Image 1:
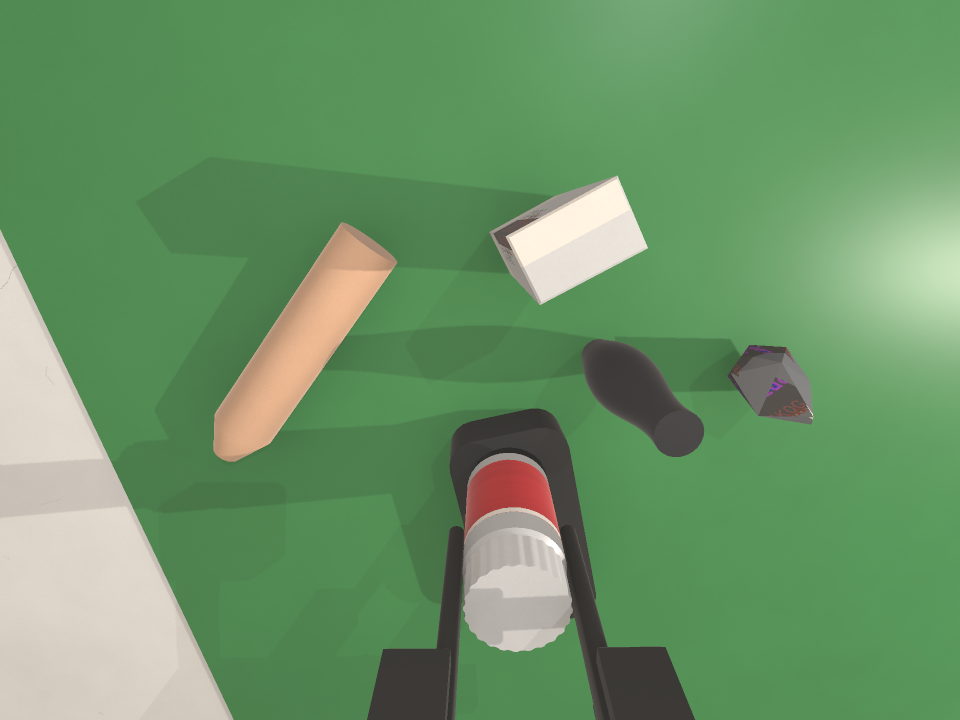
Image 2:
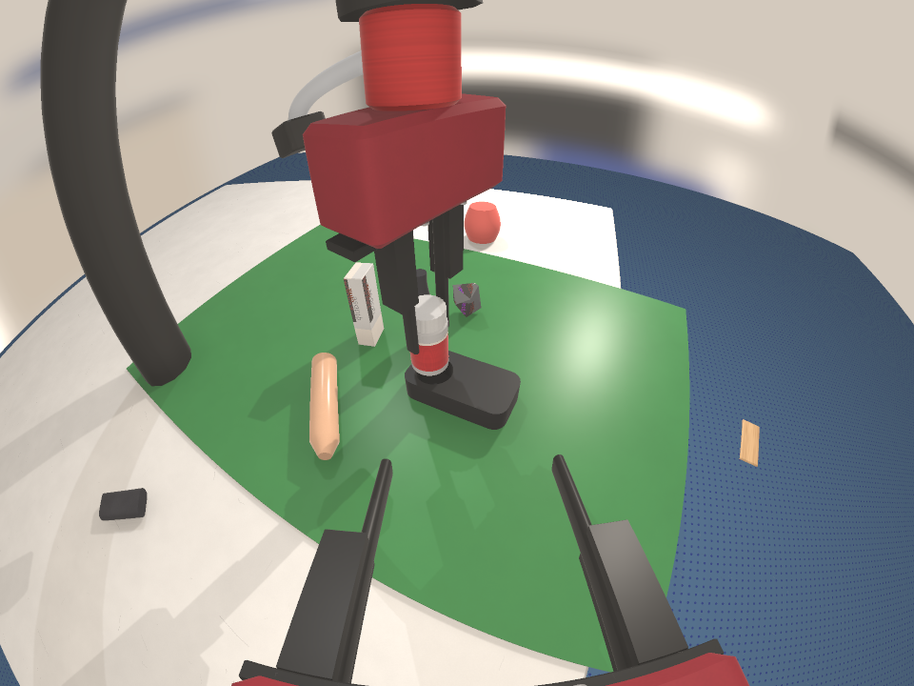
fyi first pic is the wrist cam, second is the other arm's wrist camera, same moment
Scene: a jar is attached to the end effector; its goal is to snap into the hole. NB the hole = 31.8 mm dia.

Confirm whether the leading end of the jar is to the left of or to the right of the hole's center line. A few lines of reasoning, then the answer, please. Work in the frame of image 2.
Leading end at (430, 363), hole at (434, 370)
Gap along the axis ≈ 6.9 mm
Pushed straight in, it lands at (430, 368)
Its miss has a component of 3.4 px left
Scale that way ≈ 1.2 px/mm
Offset = 3.4 / 1.2 = 2.8 mm
Answer: Left

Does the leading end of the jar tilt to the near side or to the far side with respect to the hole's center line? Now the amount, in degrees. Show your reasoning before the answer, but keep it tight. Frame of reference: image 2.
Leading end at (430, 363)
50 mm back along its center line: (426, 317)
If it were straight, that would be at (426, 314)
The difference has a component of 2.4 px to the near side
At about 0.84 px/mm, that's 2.4 / 0.84 = 2.9 mm
Its rear end leans asin(2.9 / 50) = 3° that way, so its leading end points to the far side
Answer: Far side, 3°

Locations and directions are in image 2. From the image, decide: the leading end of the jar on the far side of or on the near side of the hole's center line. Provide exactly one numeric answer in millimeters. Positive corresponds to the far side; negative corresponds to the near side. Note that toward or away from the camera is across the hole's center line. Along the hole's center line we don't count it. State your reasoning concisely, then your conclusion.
Image 2: leading end at (430, 363), hole at (434, 370)
Image 1: leading end at (507, 486), hole at (508, 484)
Let g be the gap along the axis, d the offset away from image 2's camera, and s the offset to the right in image 2
s ≈ -2.9 mm
In image 2 it looks 6.0 mm out along the axis: 0.69 g + 0.72 d = 6.0
In image 1 it looks 0.6 mm out along the axis: 0.5 g - 0.5 d + 0.71 s = 0.6
Solving: g = 7.0 mm, d = 1.7 mm
Answer: 1.7
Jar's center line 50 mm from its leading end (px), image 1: (515, 583)
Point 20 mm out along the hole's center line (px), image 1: (512, 513)
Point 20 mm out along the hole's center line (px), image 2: (432, 352)
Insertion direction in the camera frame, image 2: [0.02, 0.75, 0.67]
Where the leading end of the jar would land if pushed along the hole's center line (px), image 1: (506, 477)

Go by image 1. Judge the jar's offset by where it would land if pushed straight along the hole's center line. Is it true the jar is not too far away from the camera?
Yes

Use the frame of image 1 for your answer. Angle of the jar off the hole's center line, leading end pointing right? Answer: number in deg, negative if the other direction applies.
3

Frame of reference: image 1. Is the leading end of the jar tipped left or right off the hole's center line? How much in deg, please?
Right, 3°
